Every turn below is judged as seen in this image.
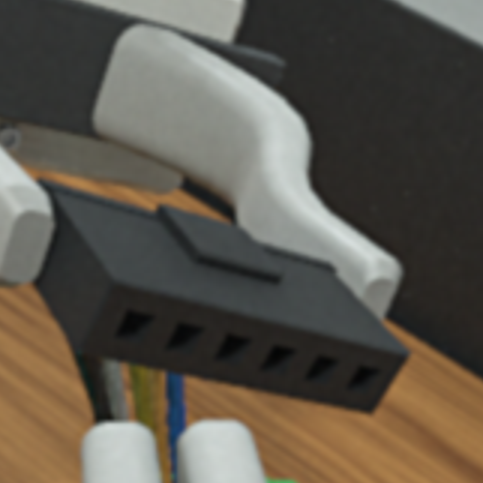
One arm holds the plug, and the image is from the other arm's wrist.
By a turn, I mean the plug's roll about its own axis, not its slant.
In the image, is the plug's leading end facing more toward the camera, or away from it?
toward
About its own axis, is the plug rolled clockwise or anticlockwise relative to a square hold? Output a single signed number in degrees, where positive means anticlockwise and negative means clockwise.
-4
